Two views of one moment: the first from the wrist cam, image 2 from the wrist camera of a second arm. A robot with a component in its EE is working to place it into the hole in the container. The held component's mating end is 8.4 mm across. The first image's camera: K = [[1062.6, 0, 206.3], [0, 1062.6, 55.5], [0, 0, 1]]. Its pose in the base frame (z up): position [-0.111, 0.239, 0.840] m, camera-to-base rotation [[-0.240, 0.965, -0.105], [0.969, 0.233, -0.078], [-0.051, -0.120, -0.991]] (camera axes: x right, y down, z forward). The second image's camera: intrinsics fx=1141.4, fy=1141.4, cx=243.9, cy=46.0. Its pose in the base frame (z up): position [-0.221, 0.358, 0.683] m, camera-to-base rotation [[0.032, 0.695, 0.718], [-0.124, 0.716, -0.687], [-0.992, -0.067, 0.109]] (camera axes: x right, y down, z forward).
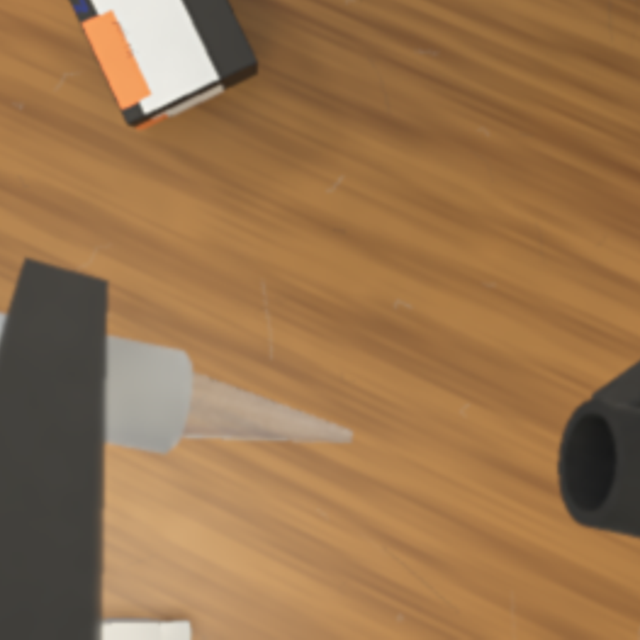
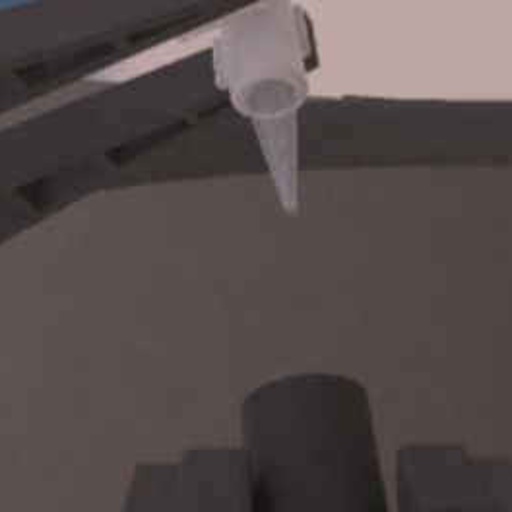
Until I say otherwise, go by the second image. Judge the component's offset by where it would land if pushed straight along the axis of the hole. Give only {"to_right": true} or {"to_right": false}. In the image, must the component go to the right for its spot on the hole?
{"to_right": false}
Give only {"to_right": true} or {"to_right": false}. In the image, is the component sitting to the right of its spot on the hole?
{"to_right": true}
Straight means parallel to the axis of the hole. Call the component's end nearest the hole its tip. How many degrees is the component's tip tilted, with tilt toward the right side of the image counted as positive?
2°
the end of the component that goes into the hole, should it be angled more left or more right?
left
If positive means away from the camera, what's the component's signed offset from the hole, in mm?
+4.1 mm
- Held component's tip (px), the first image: (349, 436)
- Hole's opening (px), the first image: (589, 461)
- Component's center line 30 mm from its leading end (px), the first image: (131, 393)
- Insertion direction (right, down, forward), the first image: [0.96, 0.25, 0.13]
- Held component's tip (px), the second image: (291, 211)
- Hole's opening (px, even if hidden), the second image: (304, 405)
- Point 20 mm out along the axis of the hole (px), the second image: (286, 271)
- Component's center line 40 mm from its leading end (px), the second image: (257, 26)
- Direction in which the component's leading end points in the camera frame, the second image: [0.12, 0.70, -0.70]
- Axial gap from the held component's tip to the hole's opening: 32.8 mm
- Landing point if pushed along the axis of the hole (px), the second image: (321, 418)
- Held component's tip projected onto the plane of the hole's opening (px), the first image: (575, 485)
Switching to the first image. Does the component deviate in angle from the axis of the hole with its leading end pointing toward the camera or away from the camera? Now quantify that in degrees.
Away, 1°
